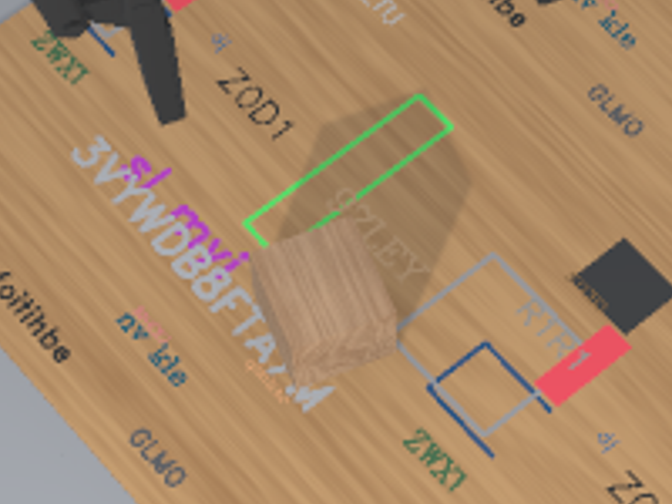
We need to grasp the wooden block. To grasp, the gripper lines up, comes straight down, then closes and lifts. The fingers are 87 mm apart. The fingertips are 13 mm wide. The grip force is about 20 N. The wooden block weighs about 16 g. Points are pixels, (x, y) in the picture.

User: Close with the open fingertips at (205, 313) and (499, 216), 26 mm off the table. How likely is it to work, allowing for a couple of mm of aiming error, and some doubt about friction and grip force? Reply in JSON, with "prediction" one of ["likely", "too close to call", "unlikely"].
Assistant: {"prediction": "too close to call"}
